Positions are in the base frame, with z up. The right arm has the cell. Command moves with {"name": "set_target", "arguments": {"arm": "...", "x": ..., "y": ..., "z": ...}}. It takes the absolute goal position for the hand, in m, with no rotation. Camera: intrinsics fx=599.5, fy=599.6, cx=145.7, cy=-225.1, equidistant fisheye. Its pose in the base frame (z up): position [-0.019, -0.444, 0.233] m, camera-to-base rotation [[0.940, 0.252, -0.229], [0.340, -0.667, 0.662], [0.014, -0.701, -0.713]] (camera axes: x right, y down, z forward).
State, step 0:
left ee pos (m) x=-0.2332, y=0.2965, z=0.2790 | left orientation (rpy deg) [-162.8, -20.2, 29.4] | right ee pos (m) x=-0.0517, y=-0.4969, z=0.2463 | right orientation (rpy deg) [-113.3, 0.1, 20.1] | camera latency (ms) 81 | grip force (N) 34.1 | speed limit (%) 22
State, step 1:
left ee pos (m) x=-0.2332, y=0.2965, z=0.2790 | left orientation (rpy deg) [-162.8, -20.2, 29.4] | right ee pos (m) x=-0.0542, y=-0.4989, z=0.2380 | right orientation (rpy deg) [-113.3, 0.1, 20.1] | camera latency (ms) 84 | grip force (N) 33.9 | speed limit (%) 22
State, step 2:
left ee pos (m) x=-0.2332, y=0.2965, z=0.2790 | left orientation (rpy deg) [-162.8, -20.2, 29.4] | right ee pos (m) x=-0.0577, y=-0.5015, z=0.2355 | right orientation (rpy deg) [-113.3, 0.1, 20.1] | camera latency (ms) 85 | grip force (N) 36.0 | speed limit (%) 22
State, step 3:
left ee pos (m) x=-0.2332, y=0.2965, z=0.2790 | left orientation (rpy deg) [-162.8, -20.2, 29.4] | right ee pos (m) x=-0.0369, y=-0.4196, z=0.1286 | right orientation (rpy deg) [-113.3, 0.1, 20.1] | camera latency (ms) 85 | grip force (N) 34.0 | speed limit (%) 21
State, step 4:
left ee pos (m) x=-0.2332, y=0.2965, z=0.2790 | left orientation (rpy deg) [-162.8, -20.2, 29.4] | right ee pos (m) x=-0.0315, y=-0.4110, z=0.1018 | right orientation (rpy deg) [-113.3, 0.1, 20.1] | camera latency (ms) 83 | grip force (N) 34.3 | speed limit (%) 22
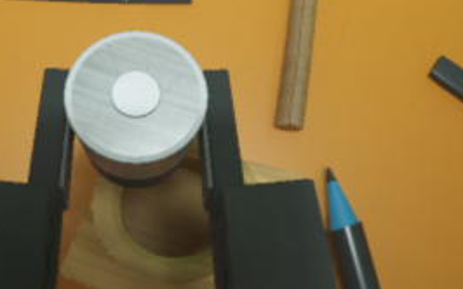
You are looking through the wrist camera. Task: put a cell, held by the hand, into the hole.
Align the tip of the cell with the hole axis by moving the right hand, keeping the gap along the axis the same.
{"name": "set_target", "arguments": {"arm": "right", "x": -0.0161, "y": -0.4240, "z": 0.1018}}
